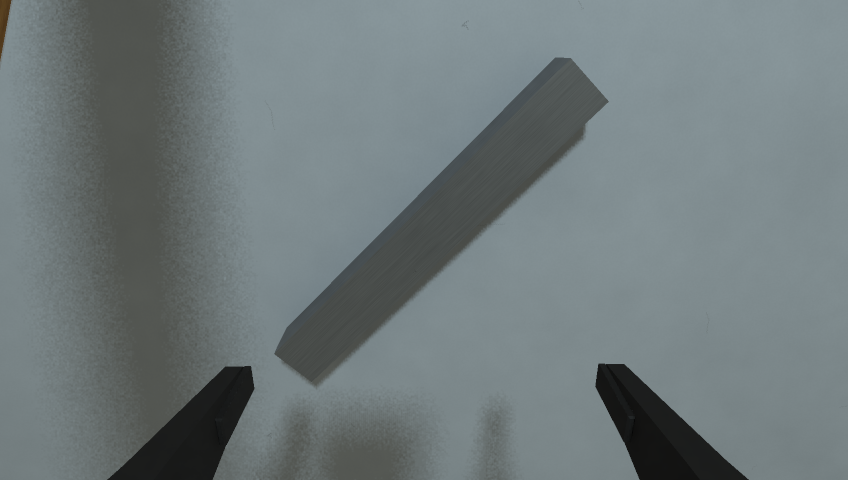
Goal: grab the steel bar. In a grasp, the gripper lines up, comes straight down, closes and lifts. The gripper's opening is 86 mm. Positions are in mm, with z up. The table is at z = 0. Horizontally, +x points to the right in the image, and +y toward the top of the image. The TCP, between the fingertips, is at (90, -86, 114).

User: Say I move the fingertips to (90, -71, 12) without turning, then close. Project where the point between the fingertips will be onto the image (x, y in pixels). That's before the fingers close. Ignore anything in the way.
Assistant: (424, 201)

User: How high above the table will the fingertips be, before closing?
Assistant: 12 mm

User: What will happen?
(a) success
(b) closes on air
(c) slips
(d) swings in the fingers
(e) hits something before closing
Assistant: d
